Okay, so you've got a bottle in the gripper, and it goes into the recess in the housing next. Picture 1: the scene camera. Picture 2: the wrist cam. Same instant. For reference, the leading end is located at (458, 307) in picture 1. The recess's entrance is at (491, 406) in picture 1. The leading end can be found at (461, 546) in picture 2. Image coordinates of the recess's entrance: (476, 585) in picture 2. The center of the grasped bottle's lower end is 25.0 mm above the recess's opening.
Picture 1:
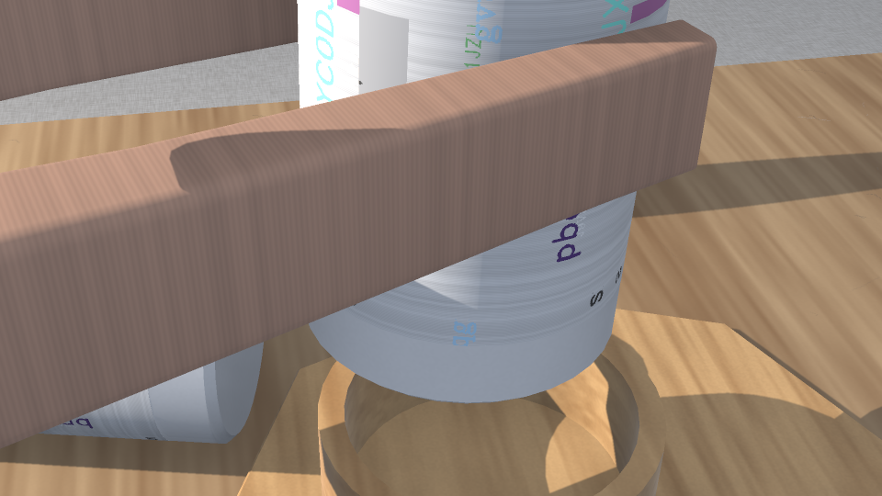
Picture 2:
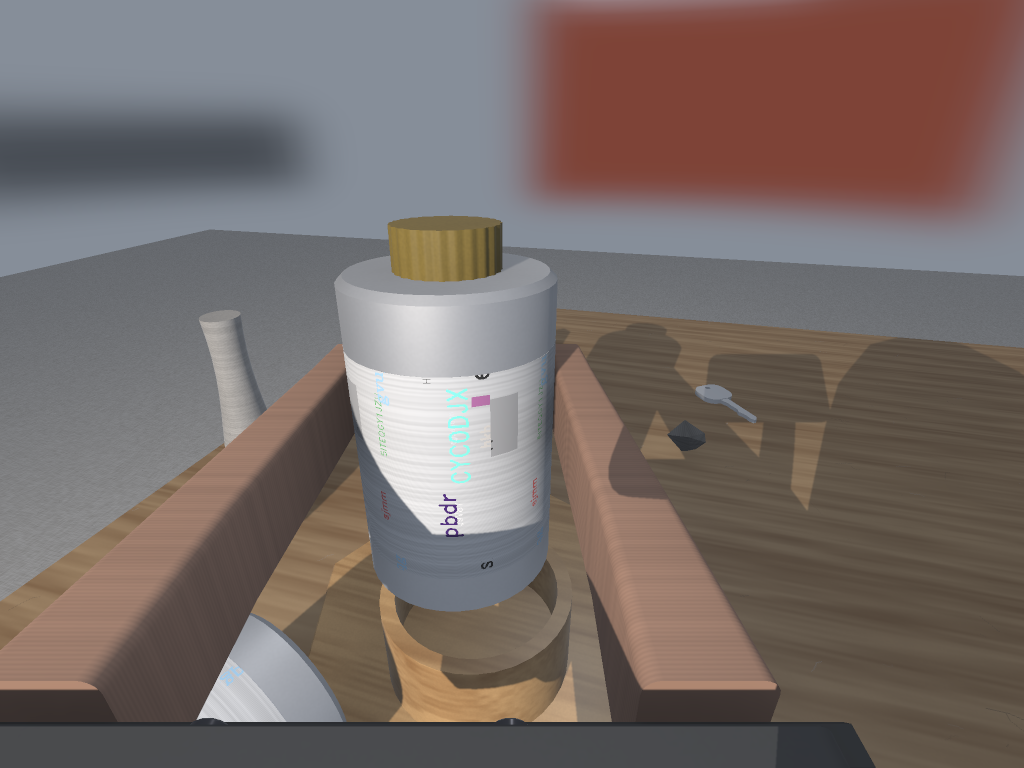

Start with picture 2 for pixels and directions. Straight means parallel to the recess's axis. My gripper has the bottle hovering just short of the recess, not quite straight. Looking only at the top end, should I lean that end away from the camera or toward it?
Toward the camera.

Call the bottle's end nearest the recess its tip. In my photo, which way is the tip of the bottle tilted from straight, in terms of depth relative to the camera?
Toward the camera

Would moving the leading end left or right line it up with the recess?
right

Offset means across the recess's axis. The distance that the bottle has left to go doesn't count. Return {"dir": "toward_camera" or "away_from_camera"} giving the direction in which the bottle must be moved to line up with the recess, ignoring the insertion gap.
{"dir": "away_from_camera"}

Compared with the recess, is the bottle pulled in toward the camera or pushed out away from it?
Pulled in
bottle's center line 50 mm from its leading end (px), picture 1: (476, 66)
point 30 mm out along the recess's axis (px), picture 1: (498, 289)
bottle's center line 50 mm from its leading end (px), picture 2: (455, 416)
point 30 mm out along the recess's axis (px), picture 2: (474, 523)
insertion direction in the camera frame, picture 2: [0.00, 0.90, 0.44]
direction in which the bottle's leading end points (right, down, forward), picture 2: [0.00, 0.91, 0.41]
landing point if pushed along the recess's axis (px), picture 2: (464, 599)
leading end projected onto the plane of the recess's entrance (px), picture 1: (455, 403)

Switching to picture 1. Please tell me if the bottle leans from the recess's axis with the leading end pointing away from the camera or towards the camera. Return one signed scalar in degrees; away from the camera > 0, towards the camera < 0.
-1.0
